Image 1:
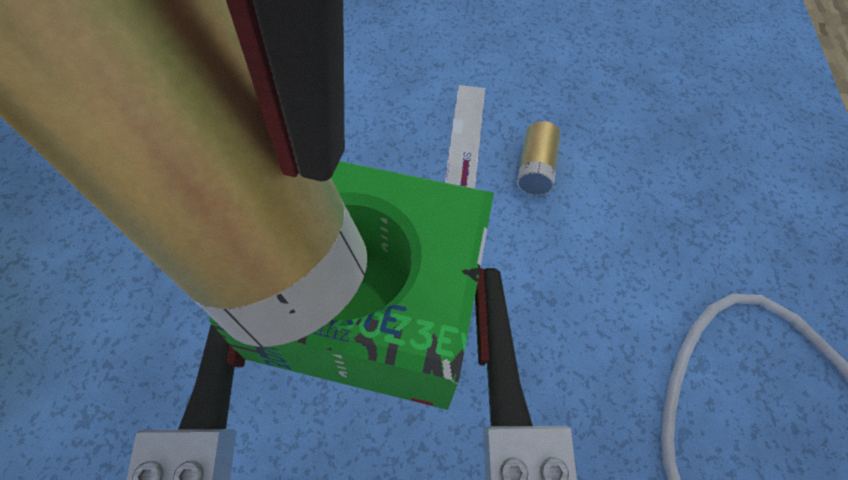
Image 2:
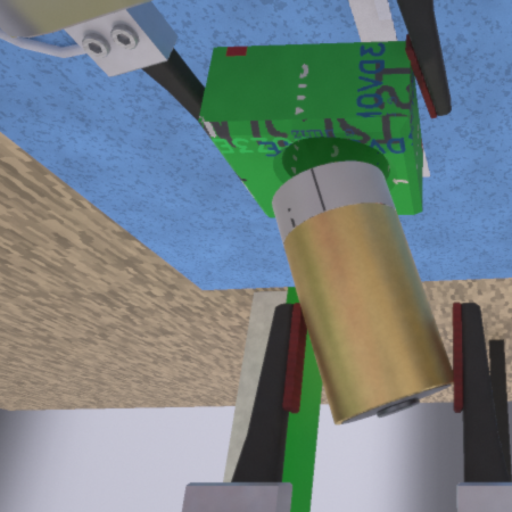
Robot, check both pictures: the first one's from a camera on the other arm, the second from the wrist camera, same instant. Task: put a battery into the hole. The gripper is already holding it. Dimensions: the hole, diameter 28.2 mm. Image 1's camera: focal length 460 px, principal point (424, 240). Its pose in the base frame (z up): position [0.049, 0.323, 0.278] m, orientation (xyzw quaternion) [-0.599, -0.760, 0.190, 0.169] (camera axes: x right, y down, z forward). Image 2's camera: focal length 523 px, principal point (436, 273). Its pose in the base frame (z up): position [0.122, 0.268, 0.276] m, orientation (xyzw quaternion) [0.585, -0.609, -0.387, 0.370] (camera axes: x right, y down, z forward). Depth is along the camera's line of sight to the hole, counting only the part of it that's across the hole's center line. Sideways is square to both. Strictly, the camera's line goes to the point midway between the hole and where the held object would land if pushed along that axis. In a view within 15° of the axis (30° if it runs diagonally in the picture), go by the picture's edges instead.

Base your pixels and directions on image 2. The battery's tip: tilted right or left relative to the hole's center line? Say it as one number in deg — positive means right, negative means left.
-20
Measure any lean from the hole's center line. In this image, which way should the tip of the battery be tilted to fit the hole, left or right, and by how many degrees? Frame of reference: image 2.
Right, 20 degrees
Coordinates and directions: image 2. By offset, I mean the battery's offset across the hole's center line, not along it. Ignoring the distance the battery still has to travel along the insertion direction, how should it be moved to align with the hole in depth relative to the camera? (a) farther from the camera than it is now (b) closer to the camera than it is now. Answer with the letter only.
a
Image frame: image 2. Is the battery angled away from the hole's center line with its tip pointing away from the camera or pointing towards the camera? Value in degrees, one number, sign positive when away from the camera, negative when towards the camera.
-1
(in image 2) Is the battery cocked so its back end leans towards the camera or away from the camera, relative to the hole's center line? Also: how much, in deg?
1 degree away
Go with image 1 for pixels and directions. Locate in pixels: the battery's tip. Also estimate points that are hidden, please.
(293, 277)
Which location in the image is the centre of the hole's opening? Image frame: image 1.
(344, 253)
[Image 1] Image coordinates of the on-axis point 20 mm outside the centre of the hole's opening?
(332, 192)
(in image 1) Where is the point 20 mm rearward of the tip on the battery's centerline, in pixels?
(227, 188)
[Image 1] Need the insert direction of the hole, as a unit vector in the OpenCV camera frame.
[-0.04, 0.54, 0.84]
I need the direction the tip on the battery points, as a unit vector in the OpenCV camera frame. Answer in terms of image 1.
[0.25, 0.67, 0.70]
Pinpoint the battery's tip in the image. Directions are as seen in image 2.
(329, 191)
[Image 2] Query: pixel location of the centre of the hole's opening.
(336, 174)
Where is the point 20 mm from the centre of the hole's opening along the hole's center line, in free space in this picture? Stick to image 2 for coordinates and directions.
(330, 242)
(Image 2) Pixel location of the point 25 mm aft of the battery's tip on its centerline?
(361, 292)
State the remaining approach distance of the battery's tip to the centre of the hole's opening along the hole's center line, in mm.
13.9 mm
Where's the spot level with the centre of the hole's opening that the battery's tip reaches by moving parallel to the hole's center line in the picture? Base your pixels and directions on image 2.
(333, 141)
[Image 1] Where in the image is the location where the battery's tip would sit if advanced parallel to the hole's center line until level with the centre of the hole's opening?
(307, 312)
